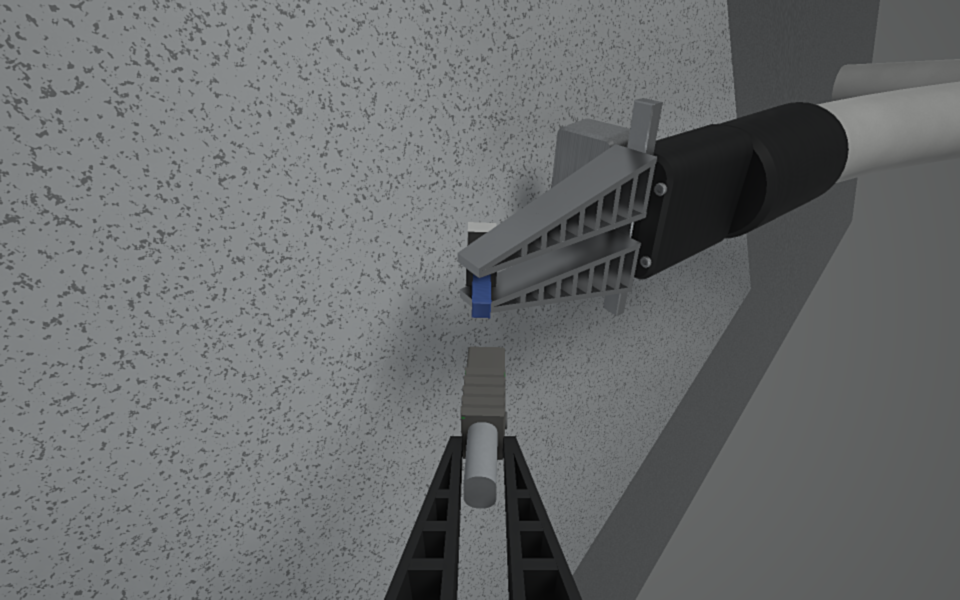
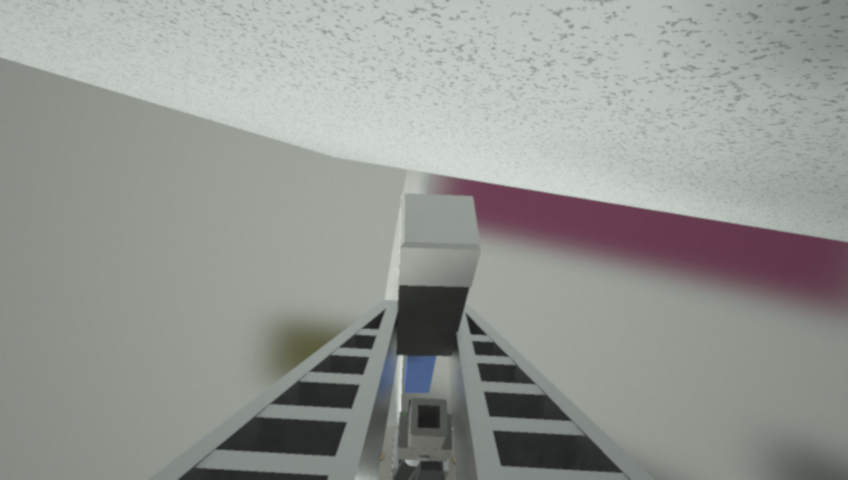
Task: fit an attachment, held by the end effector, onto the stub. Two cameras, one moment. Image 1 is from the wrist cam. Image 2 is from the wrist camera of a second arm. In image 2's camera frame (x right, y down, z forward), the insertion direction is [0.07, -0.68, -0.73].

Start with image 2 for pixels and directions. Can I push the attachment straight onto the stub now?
No. Swing the attachment's back end 2° toward the camera, pivoting on its leading end. Turn it 2° clockwise, as seen from its back end. Move the attachment 5 mm left and 1 mm away from the camera. Then guide it straight on.

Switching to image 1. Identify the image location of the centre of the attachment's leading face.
(486, 360)

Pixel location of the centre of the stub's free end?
(481, 310)

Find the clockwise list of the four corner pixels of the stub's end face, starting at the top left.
(471, 302), (491, 303), (490, 319), (471, 318)

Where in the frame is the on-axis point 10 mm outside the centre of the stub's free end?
(481, 329)

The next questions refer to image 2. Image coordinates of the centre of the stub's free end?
(416, 381)

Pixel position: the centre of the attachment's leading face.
(428, 416)

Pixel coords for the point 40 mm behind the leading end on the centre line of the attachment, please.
(419, 452)

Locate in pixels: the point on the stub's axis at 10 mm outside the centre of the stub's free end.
(414, 397)

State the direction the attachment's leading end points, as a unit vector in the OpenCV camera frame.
[0.07, -0.65, -0.76]

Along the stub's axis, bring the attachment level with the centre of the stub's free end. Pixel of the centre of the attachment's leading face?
(435, 388)

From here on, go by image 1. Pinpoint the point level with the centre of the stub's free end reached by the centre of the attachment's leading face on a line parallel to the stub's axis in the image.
(486, 322)

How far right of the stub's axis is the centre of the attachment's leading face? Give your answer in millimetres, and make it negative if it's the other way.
2

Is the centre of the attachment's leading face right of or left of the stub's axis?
Right
